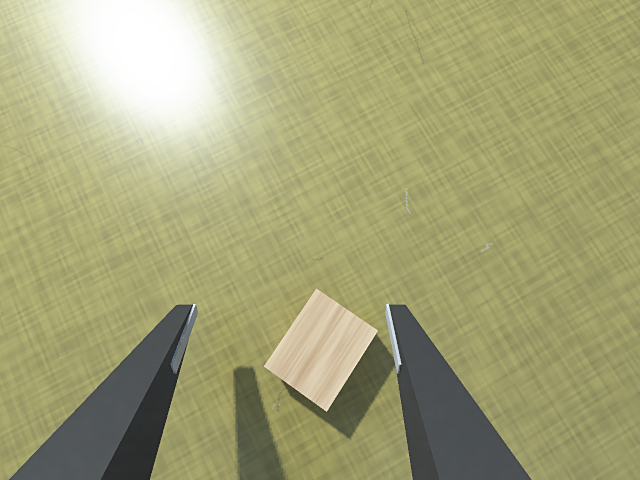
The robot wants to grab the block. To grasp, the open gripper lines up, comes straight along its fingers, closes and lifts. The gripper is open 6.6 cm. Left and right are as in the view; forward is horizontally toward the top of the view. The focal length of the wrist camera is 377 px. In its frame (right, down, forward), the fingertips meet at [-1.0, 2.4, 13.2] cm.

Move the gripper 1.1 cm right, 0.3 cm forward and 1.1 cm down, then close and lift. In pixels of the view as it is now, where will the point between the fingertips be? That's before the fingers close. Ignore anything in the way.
[322, 299]

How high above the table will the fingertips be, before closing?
1.6 cm

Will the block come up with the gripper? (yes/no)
no

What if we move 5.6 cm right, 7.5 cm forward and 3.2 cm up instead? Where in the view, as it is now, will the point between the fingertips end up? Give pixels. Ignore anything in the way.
[472, 53]

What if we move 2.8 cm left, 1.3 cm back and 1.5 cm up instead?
[195, 351]

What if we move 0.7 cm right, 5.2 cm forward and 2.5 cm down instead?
[313, 186]
